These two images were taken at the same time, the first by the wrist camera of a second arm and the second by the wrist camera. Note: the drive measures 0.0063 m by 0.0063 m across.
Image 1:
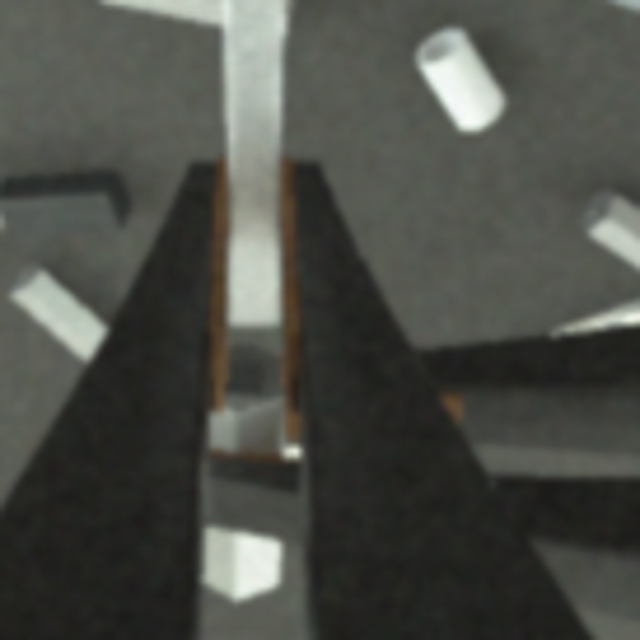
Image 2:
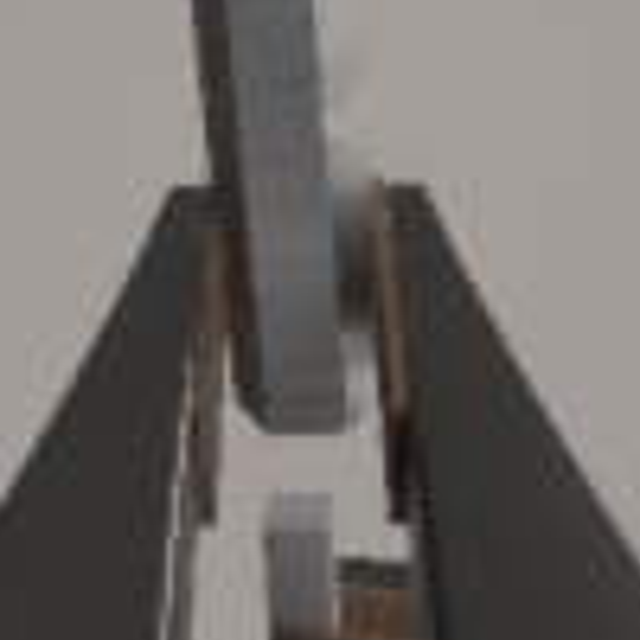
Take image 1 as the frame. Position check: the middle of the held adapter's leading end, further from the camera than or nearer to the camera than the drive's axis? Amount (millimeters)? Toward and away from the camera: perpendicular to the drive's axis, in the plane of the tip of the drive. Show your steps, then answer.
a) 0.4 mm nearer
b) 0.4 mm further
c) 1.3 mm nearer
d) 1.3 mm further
Image 1: leading end at (241, 376), drive at (254, 307)
Image 2: leading end at (310, 400), drive at (298, 511)
Let g be the gap along the axis, d the offset away from image 1's camera, and s the offset to the right in image 1
s ≈ -1.9 mm
In image 1 it looks 9.6 mm out along the axis: 0.74 g - 0.67 d = 9.6
In image 2 it looks 1.6 mm across the axis (right is positive): -0.99 d - 0.14 s = 1.6
Solving: g = 11.8 mm, d = -1.3 mm
=> c

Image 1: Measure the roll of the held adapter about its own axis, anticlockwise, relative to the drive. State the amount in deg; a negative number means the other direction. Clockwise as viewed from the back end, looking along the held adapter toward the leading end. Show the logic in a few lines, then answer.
Across its leading end, its midline runs from (196, 373) to (285, 379)
Matched to the drive, that would run from (196, 376) to (285, 377)
So it's rolled about 5° anticlockwise
=> +5
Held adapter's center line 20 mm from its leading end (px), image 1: (240, 466)
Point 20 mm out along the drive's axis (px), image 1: (254, 410)
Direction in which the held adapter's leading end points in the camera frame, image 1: [0.01, -0.82, -0.58]
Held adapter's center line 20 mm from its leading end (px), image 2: (293, 210)
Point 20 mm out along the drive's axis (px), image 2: (289, 335)
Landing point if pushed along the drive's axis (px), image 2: (314, 500)
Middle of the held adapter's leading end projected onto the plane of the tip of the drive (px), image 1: (240, 315)
